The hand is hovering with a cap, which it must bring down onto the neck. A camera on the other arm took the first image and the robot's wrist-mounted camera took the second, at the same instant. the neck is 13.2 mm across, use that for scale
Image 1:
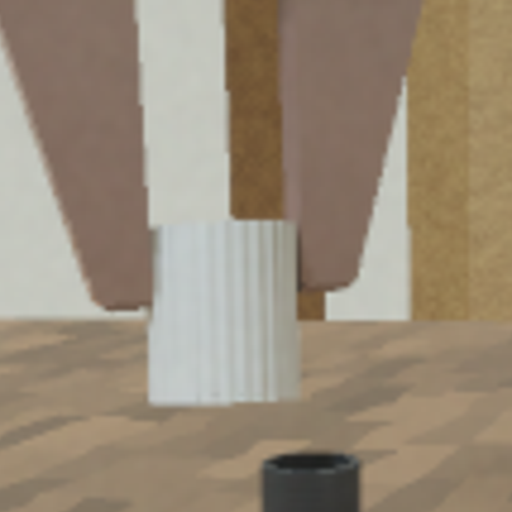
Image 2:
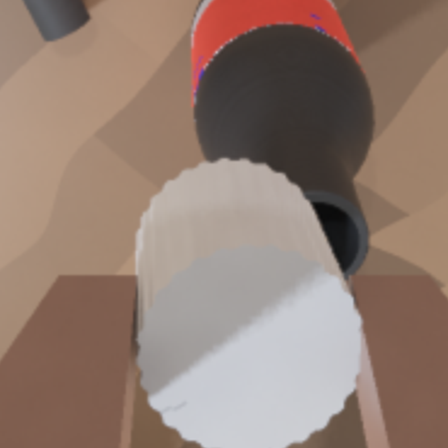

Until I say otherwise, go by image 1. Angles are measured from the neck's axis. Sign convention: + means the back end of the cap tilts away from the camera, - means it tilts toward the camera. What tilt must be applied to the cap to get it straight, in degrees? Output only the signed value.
-7
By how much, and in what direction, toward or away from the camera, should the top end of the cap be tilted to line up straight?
7° toward the camera
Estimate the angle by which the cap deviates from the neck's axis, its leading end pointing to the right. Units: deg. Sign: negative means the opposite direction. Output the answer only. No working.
-1
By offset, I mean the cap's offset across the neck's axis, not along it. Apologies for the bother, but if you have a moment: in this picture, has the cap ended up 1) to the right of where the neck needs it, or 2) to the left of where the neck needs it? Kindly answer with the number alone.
2
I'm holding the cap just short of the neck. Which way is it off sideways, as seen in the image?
Left.
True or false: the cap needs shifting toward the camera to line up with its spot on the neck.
True
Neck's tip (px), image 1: [310, 461]
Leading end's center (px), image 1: [224, 400]
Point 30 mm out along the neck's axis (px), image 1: [304, 227]
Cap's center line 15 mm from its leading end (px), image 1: [221, 284]
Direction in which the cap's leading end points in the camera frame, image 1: [0.03, 0.99, 0.11]
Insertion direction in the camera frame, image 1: [0.06, 0.97, 0.24]
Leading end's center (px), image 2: [228, 246]
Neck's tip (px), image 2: [313, 243]
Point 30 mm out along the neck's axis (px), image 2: [353, 418]
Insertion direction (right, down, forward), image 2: [-0.02, -0.33, 0.94]
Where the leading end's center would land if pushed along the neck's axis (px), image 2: [225, 209]
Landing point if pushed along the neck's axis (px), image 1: [226, 461]
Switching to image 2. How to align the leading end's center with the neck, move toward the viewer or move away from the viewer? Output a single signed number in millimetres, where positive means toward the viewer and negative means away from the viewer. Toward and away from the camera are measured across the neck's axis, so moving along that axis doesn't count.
-6
